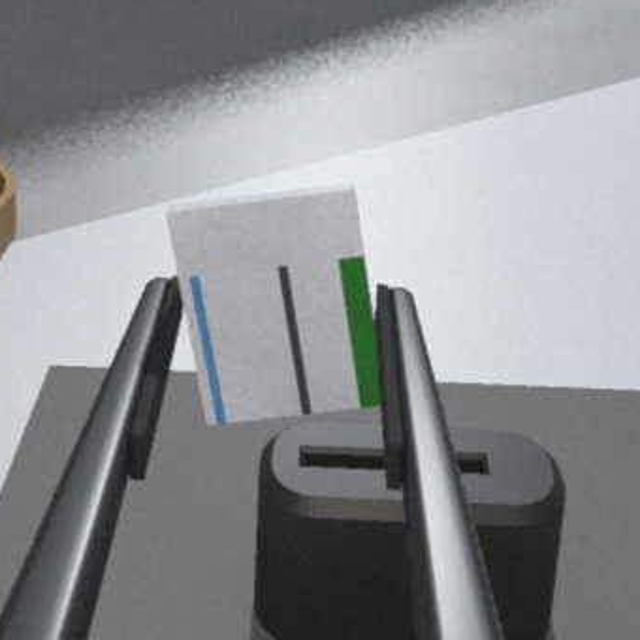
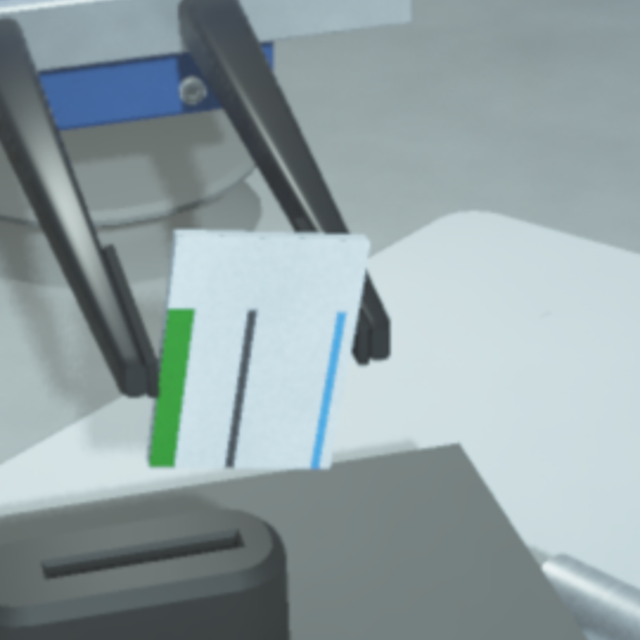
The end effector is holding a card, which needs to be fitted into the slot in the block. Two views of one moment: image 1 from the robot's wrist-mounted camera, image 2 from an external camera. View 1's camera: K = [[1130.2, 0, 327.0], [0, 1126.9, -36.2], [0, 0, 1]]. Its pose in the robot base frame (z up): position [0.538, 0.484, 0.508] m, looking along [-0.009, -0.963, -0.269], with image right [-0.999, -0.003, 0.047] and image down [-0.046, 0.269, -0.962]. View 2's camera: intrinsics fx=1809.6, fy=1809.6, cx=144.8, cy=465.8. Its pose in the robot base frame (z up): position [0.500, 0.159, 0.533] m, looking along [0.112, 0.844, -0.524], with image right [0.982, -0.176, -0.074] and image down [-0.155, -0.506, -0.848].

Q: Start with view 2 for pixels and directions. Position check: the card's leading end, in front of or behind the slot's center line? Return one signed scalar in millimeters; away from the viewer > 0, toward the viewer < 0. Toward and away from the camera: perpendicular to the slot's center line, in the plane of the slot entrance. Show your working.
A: View 2: bottom at (238, 464), slot at (142, 553)
View 1: bottom at (296, 411), slot at (393, 459)
Let g be the gap along the axis, d the offset away from view 2's camera, and s the offset to the right in view 2
s ≈ 13.1 mm
In view 2 it looks 10.3 mm out along the axis: 0.83 g + 0.56 d - 0.02 s = 10.3
In view 1 it looks 4.5 mm out along the axis: 0.78 g - 0.63 d + 0.03 s = 4.5
Solving: g = 9.3 mm, d = 5.0 mm
Final answer: 5.0
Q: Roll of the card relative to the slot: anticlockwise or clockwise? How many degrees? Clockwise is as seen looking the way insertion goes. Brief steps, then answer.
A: Across its bottom, its midline runs from (147, 464) to (327, 465)
Matched to the slot, that would run from (147, 464) to (327, 465)
So it's rolled about 0°
Final answer: 0°
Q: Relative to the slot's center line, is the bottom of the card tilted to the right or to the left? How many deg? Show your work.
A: Bottom at (238, 464)
30 mm back along its center line: (270, 250)
If it were straight, that would be at (226, 253)
The difference has a component of 44.7 px to the right
At about 8.3 px/mm, that's 44.7 / 8.3 = 5.4 mm
Its upper end leans asin(5.4 / 30) = 10° that way, so its bottom points to the left
Final answer: 10° left
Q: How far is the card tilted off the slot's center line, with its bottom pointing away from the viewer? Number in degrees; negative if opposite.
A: -2
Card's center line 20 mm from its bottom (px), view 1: (274, 280)
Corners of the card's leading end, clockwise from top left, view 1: (208, 416), (385, 396), (386, 406), (207, 426)
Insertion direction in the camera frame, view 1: [-0.05, 0.96, 0.27]
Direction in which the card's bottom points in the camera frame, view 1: [0.14, 0.95, 0.27]
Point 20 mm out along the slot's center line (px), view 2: (130, 420)
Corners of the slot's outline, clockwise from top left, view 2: (46, 562), (234, 532), (239, 544), (49, 575)
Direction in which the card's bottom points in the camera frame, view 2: [-0.11, 0.86, 0.49]
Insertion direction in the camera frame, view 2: [0.07, 0.85, 0.52]
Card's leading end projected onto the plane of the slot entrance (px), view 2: (241, 525)
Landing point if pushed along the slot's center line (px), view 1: (293, 470)
